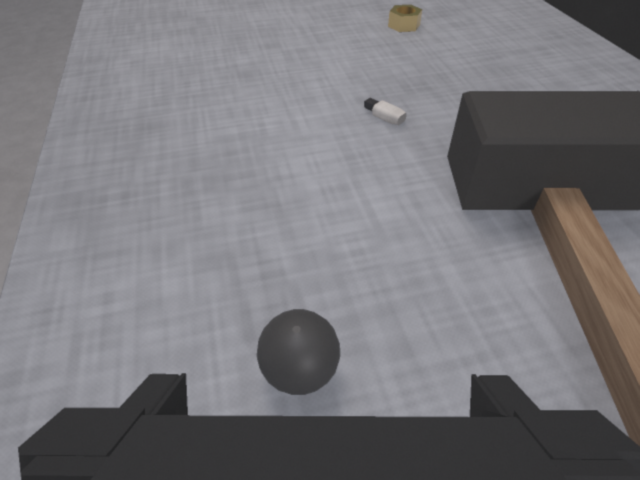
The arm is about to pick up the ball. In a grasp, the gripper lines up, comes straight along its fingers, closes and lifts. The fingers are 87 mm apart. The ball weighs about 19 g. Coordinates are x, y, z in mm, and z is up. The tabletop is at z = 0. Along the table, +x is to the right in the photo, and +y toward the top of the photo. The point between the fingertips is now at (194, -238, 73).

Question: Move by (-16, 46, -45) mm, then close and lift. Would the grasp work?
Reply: Yes

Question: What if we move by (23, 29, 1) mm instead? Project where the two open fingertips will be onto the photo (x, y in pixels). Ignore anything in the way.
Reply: (269, 317) and (517, 317)
